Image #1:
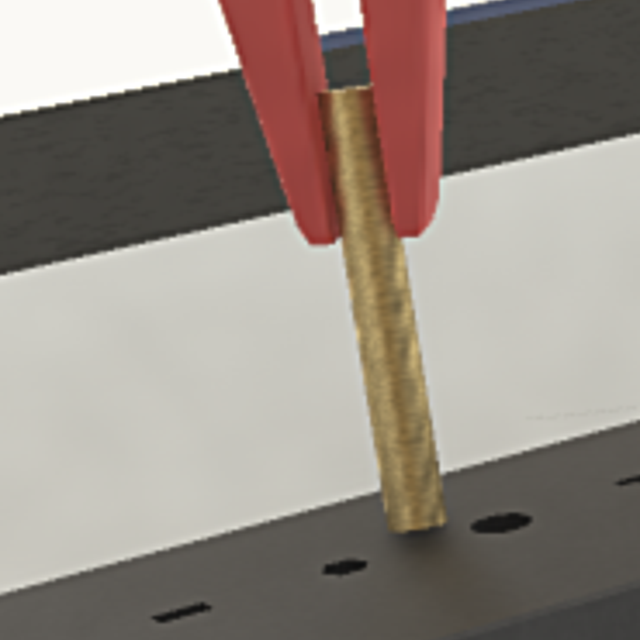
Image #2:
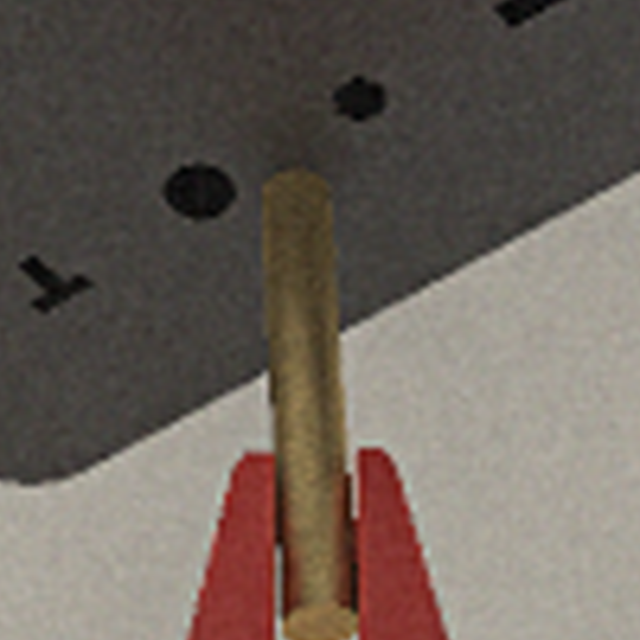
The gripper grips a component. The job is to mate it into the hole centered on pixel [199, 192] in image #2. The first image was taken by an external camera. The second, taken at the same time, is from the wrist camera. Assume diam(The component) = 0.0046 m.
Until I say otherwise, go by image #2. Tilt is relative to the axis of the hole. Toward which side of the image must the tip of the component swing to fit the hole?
Right
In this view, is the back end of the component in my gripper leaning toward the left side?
No
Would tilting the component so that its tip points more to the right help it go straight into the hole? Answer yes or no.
yes
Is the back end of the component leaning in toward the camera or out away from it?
away
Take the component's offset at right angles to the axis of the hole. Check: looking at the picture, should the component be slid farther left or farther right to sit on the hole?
Farther left
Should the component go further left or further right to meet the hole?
left
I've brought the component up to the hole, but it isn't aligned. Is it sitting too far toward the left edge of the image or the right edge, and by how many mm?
The right edge, 6.3 mm
